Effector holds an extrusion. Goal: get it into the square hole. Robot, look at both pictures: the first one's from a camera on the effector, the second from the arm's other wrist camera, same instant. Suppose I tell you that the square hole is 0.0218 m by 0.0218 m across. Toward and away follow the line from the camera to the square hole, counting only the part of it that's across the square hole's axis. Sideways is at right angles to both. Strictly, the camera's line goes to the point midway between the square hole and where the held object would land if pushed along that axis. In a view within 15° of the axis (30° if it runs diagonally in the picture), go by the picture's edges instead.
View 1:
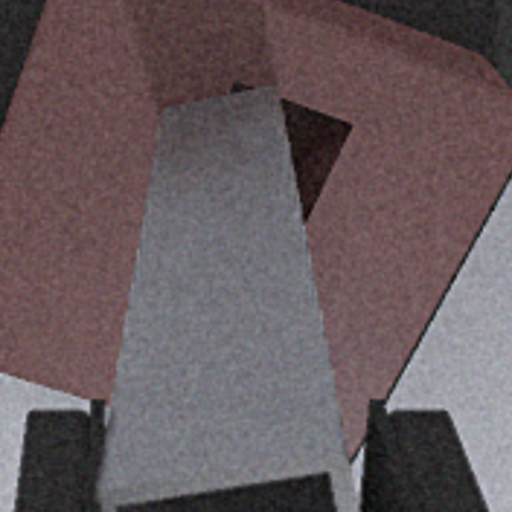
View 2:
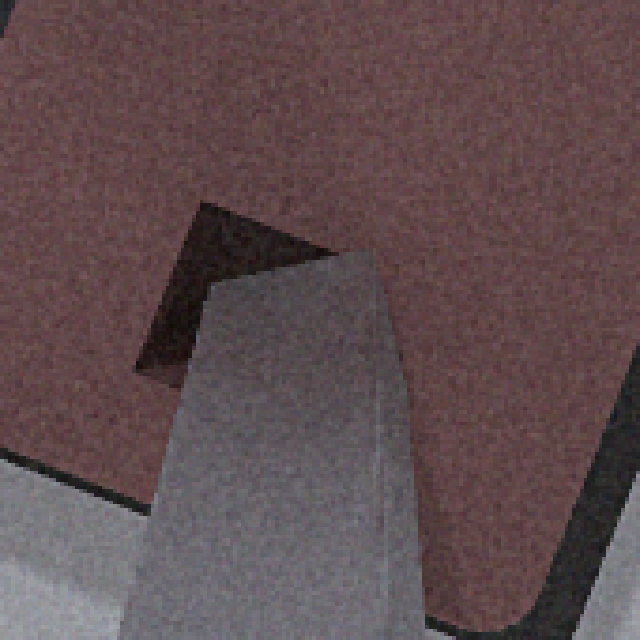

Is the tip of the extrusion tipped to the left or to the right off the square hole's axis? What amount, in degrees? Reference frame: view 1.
2° right

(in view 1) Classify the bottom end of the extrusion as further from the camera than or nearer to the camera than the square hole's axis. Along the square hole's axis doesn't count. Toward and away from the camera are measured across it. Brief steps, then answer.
View 1: tip at (229, 153), square hole at (268, 159)
View 2: tip at (308, 347), square hole at (252, 319)
Let g be the gap along the axis, d the offset away from view 1's camera, and s the offset to the right in view 1
s ≈ -6.2 mm
In view 1 it looks -2.7 mm out along the axis: 0.38 g + 0.92 d + 0.03 s = -2.7
In view 2 it looks 0.2 mm out along the axis: 0.28 g - 0.75 d + 0.6 s = 0.2
Solving: g = 3.2 mm, d = -4.0 mm
So: Nearer

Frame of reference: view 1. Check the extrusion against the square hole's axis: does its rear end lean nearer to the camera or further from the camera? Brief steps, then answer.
Tip at (229, 153)
50 mm back along its center line: (232, 258)
If it were straight, that would be at (255, 290)
The difference has a component of 35.3 px nearer to the camera
At about 6.68 px/mm, that's 35.3 / 6.68 = 5.3 mm
Its rear end leans asin(5.3 / 50) = 6° that way, so its tip points further from the camera
So: Nearer

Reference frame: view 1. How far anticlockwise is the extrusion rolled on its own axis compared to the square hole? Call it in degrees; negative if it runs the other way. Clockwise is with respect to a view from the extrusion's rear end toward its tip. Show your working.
Across its tip, its midline runs from (171, 165) to (288, 141)
Matched to the square hole, that would run from (174, 132) to (284, 174)
So it's rolled about 34° anticlockwise
So: 34

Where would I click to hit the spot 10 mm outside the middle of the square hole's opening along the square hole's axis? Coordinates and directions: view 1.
(274, 181)

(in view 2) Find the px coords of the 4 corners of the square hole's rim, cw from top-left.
(201, 199), (372, 267), (303, 439), (132, 371)

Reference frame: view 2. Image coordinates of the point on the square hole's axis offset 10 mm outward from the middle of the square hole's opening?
(241, 342)

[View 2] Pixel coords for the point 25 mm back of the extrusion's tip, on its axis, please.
(301, 439)

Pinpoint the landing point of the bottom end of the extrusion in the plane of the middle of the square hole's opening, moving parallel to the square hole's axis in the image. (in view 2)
(311, 340)

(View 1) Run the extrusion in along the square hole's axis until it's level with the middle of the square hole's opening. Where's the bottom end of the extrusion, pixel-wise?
(228, 146)
